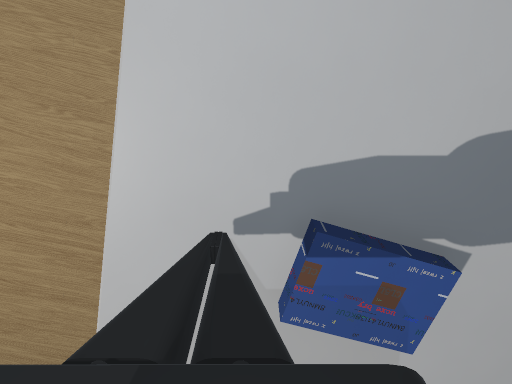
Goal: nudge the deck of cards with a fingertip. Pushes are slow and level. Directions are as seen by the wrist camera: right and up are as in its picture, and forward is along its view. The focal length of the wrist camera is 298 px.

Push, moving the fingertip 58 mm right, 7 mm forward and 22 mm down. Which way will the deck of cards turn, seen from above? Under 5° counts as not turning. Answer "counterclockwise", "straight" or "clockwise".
straight

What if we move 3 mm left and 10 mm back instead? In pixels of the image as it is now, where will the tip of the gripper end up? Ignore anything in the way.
(210, 242)

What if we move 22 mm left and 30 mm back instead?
(162, 249)

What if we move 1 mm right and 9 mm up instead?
(220, 223)
